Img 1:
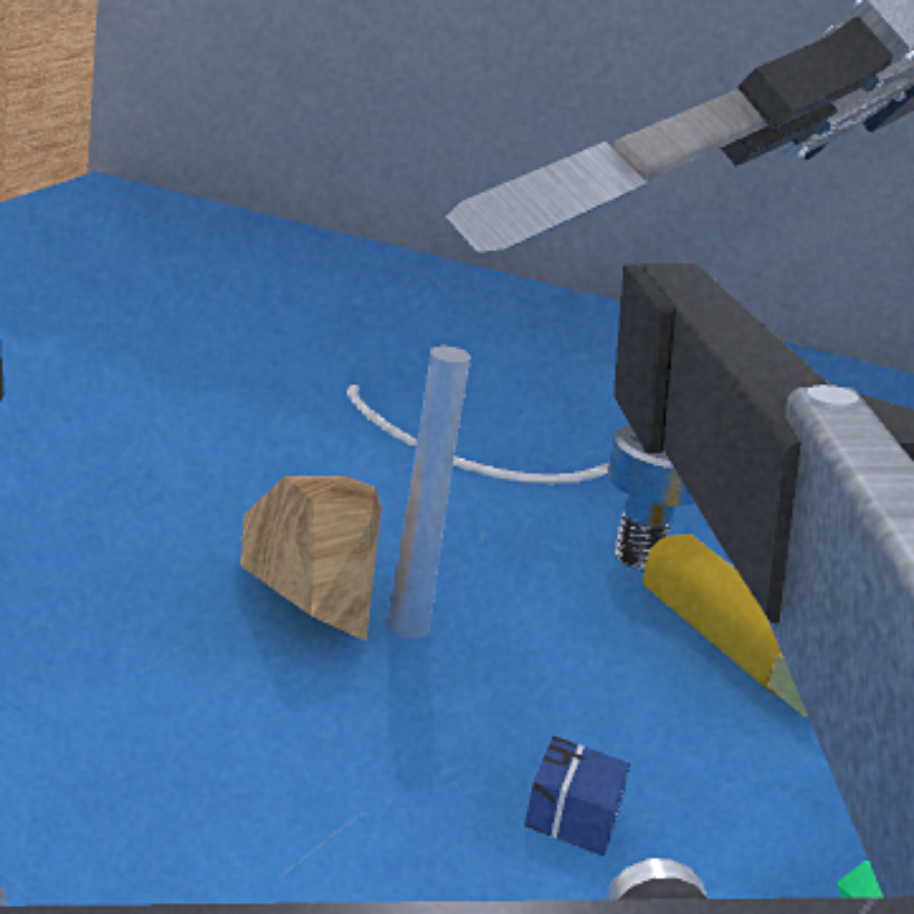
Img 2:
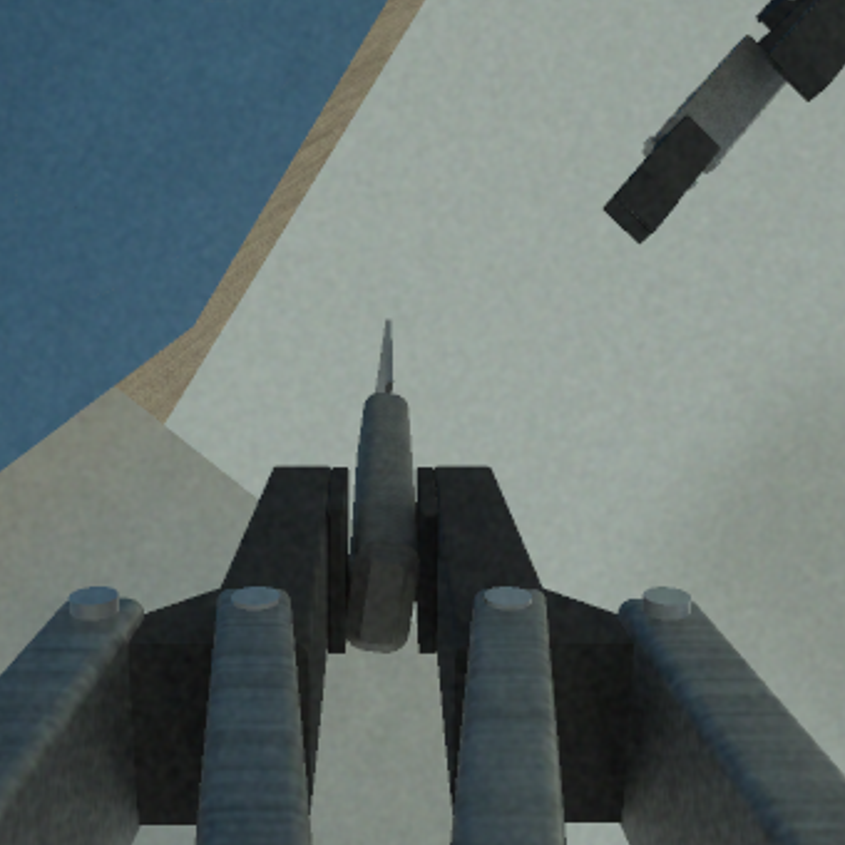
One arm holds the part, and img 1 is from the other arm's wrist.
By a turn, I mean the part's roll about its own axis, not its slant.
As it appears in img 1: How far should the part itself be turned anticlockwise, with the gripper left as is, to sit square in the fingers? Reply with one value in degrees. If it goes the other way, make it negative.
-8
